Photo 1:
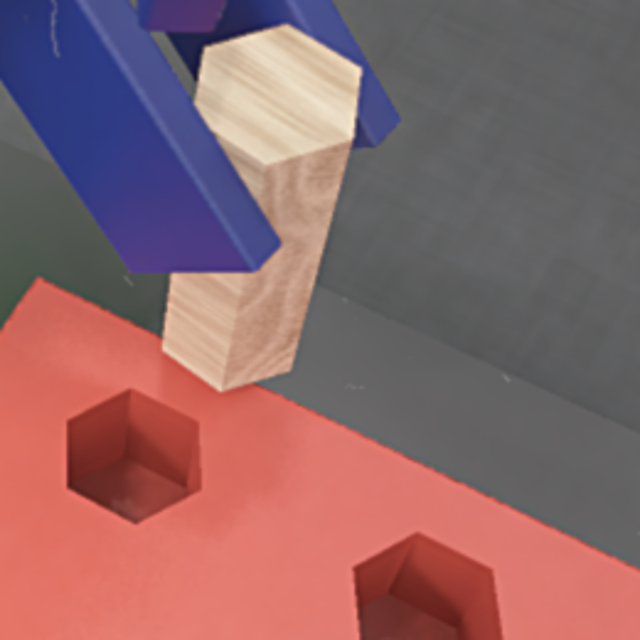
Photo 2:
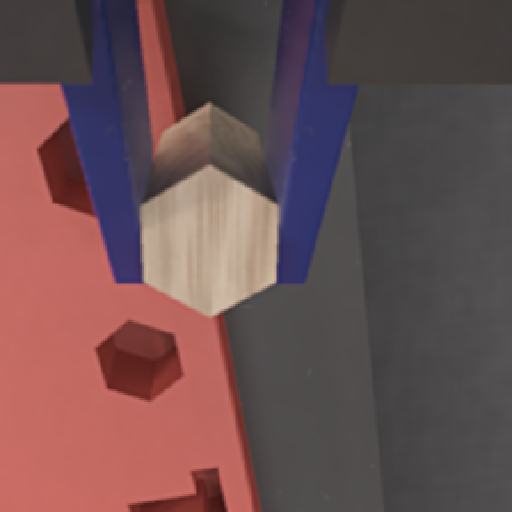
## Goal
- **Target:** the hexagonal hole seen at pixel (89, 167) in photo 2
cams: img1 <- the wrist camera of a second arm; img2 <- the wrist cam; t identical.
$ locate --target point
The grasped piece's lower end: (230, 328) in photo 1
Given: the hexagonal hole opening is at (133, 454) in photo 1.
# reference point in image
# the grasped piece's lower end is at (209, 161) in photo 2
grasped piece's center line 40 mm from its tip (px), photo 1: (267, 142)
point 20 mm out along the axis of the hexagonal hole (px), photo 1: (142, 377)
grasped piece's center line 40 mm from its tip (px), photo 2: (209, 225)
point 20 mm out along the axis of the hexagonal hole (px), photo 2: (72, 195)
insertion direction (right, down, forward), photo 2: [0.00, -0.51, 0.86]
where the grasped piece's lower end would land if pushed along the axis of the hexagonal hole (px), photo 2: (209, 158)
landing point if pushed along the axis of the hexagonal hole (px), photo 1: (229, 336)

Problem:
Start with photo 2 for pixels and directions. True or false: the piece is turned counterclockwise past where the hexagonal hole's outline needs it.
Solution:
False

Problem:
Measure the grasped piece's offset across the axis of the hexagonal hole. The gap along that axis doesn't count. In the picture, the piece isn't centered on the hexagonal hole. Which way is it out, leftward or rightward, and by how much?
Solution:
Rightward, 21.7 mm

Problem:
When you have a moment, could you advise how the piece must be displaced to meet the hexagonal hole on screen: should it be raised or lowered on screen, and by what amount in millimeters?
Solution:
Lowered, 1.5 mm

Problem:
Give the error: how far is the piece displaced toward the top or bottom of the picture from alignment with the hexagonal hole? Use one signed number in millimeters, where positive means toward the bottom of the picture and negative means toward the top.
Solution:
-1.5 mm
